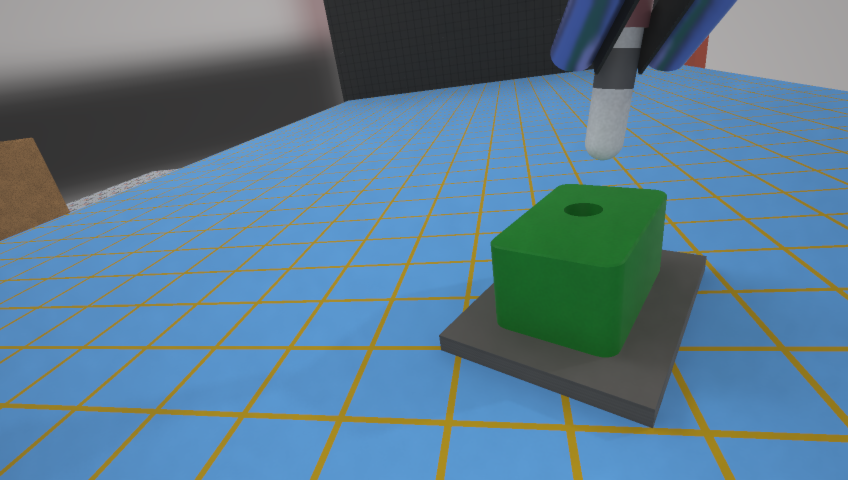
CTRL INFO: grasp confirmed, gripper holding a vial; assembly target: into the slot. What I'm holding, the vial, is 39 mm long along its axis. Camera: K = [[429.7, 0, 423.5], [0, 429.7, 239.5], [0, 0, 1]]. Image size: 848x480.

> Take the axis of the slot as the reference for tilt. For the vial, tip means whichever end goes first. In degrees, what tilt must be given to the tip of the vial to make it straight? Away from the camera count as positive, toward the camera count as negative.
+3°

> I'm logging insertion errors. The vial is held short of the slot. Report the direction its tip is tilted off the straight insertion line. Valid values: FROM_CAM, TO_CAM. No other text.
TO_CAM

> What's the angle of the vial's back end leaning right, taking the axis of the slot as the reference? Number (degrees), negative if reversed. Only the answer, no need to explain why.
7

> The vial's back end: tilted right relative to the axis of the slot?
yes
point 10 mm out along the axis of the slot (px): (583, 178)
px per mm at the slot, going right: 3.4
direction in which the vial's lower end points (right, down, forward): [0.00, 0.92, 0.40]
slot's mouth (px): (583, 209)
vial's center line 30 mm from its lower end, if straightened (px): (604, 44)
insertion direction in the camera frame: [0.14, 0.91, 0.40]

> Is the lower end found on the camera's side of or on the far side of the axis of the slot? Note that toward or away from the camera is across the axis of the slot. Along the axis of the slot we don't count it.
camera's side

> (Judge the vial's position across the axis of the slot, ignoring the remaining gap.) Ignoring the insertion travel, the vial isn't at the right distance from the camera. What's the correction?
Move it farther from the camera.
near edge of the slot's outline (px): (582, 216)
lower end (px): (601, 159)
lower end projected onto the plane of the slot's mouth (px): (599, 216)

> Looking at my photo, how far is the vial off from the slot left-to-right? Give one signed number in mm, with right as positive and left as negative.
+4.7 mm
